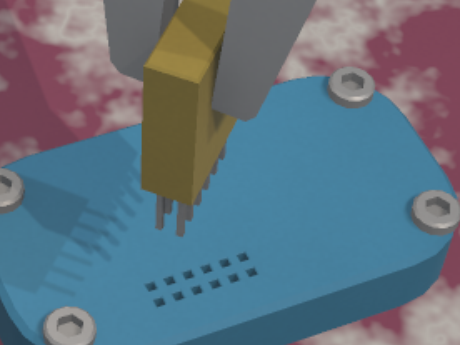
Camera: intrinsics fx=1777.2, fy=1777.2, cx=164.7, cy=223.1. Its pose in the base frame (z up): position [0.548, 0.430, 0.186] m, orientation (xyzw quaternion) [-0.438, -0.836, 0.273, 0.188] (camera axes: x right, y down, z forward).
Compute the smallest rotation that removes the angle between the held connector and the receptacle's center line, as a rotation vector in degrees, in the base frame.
[-3, -1, 0]
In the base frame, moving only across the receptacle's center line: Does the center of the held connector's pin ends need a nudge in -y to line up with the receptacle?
no
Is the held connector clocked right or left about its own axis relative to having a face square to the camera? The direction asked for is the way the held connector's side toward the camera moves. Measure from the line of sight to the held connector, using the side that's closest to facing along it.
left
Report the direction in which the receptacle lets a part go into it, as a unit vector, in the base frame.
[0.00, 0.00, -1.00]
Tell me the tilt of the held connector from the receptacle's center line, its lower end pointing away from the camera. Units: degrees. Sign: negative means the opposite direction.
-0.1
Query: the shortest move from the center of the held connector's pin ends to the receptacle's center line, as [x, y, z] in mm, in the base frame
[-2.8, 1.7, 0.0]
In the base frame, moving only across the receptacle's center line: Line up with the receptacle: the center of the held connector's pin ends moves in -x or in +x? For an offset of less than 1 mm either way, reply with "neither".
-x
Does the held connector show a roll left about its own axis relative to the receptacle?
no
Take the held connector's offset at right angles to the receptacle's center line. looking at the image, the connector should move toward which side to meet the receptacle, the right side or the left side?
the right side
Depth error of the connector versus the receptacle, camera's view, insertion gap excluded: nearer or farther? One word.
nearer
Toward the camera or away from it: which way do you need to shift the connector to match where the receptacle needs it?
Away
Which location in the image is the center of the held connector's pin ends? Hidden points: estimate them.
[190, 191]
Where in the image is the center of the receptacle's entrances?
[201, 278]
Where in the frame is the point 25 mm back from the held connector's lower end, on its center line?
[199, 38]
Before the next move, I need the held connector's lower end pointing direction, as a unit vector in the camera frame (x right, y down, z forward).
[-0.03, 0.63, 0.78]
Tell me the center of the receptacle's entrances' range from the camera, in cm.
22.1 cm
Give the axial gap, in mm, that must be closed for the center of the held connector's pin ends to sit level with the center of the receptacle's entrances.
18.6 mm
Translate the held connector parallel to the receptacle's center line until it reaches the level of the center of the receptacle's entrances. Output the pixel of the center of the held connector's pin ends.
[178, 286]
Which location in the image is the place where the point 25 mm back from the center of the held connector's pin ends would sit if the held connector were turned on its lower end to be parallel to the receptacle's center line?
[211, 39]
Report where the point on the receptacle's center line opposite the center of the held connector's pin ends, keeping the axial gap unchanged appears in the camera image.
[216, 183]
